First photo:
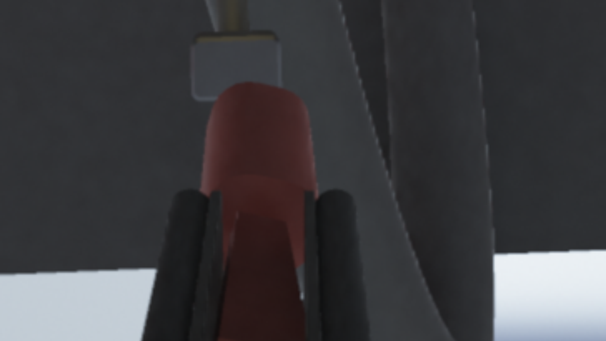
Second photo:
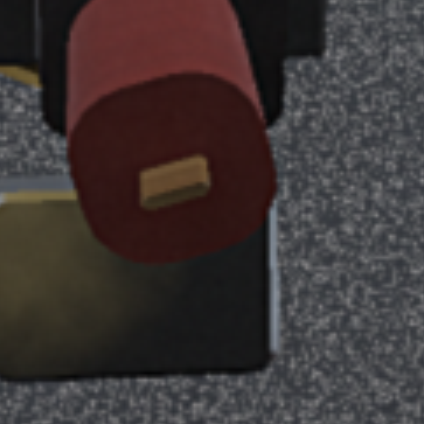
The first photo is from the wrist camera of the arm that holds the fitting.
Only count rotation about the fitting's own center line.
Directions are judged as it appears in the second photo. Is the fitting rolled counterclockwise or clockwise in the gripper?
Counterclockwise
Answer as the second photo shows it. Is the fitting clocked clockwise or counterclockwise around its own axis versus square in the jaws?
Counterclockwise
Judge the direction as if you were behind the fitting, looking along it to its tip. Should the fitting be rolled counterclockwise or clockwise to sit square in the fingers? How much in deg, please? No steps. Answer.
Counterclockwise, 16°
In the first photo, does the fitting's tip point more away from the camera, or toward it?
Away
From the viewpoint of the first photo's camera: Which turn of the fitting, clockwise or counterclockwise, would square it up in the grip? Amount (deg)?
Counterclockwise, 16°
